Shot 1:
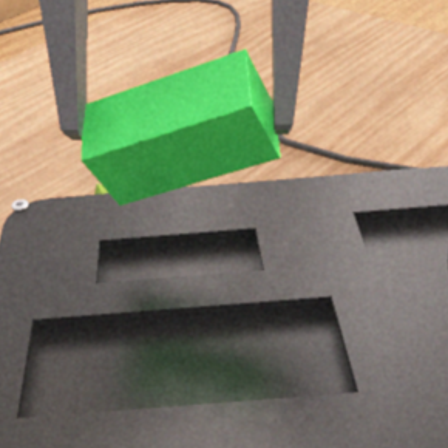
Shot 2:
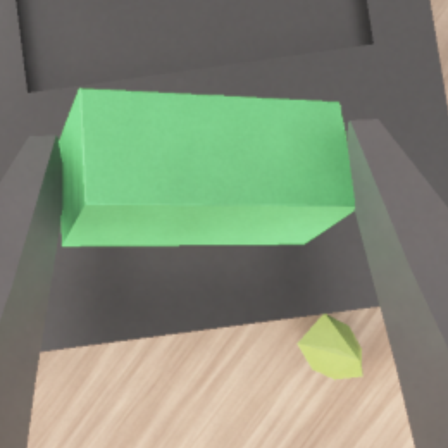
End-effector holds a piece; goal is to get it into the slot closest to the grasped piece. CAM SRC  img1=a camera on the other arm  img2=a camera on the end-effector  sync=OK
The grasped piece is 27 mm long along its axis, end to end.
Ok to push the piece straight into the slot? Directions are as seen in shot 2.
Not yet. Tilt the piece's back end 18 deg to the left and 20 deg toward the bottom of the picture, pivoting on its leading end. Twist it 5 deg anticlockwise, as seen from its back end. Move the piece 7.9 mm to the right and 6.6 mm toward the top of the picture. Then push it straight in.

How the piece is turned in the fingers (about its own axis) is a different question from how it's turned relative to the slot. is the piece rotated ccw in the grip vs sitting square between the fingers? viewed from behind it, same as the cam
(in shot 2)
yes

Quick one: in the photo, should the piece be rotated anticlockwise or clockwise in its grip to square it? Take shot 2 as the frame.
It should be rotated clockwise in its grip.

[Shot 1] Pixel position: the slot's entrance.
(178, 254)

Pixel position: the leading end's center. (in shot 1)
(196, 155)

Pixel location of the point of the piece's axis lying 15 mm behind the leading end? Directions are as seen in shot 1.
(177, 127)

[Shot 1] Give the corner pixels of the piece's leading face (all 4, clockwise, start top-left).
(121, 151), (273, 103), (281, 159), (120, 206)

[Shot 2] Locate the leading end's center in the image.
(183, 194)

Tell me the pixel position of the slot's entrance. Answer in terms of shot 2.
(214, 169)

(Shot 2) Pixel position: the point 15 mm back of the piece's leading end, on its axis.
(204, 170)

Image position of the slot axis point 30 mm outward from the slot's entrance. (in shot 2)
(217, 166)

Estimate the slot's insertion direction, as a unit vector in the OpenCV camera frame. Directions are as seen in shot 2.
[0.03, 0.07, 1.00]

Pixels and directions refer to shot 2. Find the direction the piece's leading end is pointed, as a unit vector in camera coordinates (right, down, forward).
[-0.28, 0.41, 0.87]

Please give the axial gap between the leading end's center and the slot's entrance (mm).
36.2

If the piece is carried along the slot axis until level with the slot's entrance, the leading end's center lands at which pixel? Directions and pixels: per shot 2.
(185, 193)

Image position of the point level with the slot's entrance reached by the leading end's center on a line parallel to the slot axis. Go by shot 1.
(202, 243)
